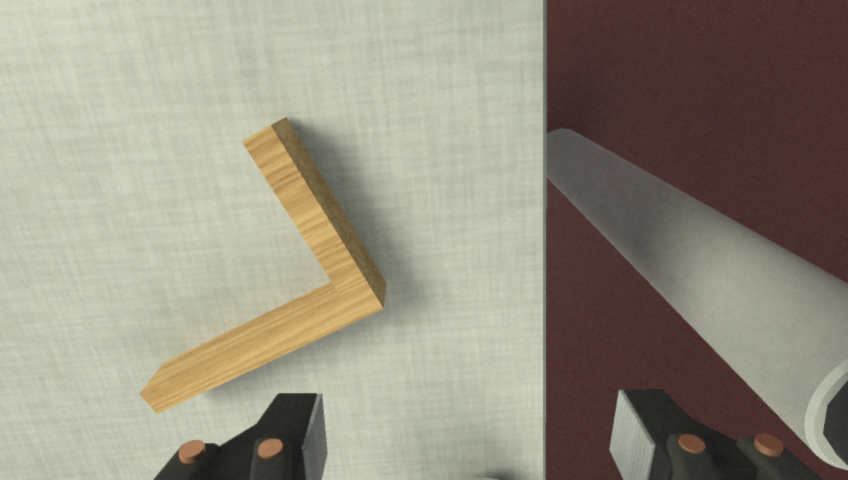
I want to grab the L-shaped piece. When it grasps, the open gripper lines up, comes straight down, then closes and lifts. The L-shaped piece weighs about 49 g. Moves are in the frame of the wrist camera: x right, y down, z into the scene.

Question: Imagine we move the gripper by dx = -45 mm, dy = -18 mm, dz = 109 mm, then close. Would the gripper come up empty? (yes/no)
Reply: yes

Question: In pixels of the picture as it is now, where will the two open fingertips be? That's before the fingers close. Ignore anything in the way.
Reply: [272, 297] and [424, 296]
